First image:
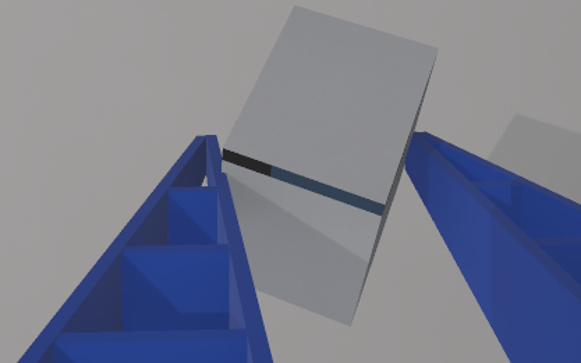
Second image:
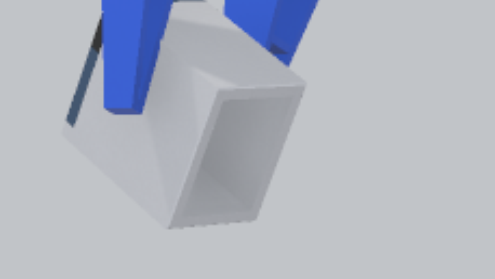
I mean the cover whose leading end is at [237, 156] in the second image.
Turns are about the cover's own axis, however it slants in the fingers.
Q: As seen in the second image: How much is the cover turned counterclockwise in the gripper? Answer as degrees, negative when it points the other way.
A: 25
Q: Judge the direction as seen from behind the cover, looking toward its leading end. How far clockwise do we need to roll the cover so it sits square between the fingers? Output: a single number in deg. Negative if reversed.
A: -25
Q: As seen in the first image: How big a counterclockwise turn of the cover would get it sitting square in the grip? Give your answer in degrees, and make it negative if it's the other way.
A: 25
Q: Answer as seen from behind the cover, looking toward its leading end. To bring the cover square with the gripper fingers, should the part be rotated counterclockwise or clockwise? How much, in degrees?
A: Counterclockwise, 25°
